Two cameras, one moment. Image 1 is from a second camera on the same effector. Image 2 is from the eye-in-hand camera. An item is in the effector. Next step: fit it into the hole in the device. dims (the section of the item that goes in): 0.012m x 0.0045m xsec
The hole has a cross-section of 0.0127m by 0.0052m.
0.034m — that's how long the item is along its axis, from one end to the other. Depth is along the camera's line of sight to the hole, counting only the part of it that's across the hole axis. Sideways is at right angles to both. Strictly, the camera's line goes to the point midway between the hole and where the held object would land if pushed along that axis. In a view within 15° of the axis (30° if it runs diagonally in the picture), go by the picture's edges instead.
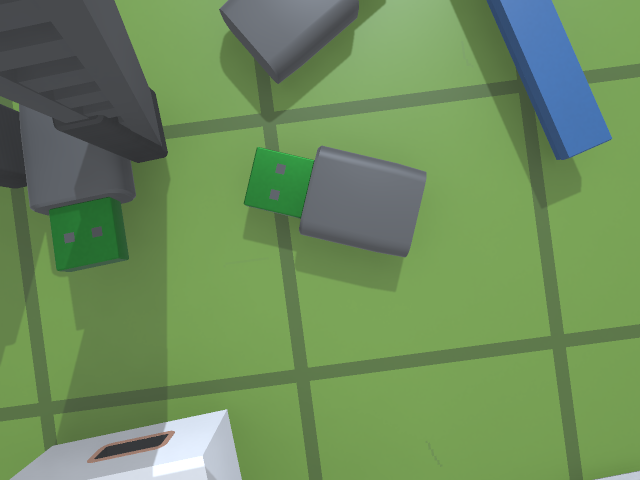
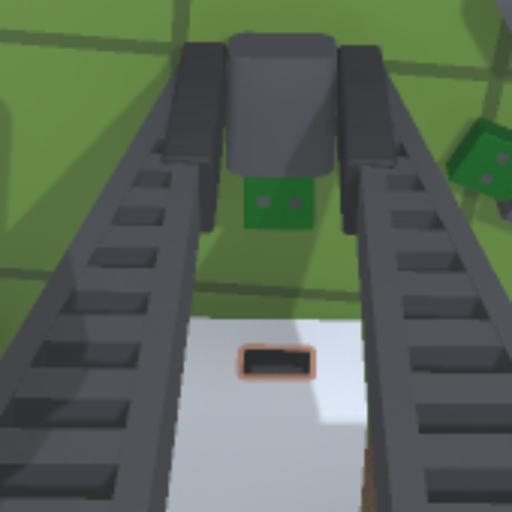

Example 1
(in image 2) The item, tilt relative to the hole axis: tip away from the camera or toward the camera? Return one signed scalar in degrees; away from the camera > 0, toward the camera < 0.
-7
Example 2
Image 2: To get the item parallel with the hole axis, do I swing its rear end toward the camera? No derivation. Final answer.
Yes
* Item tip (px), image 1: (93, 265)
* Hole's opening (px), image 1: (132, 446)
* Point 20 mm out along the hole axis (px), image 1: (110, 343)
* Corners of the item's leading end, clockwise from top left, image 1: (55, 271), (119, 258), (130, 259), (70, 272)
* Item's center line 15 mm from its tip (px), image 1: (83, 190)
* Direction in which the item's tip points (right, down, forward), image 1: [0.20, 0.97, -0.13]
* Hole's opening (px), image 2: (276, 362)
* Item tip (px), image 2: (279, 222)
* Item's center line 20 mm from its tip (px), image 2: (280, 121)
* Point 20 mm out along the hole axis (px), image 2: (278, 285)
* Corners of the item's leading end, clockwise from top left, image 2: (245, 213), (313, 214), (313, 231), (243, 230)
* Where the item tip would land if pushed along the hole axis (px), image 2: (276, 362)
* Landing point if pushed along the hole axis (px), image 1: (131, 446)
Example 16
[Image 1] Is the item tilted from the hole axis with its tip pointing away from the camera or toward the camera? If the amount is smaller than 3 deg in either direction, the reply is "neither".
Toward
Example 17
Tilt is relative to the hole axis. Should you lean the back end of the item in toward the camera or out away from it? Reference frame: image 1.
toward
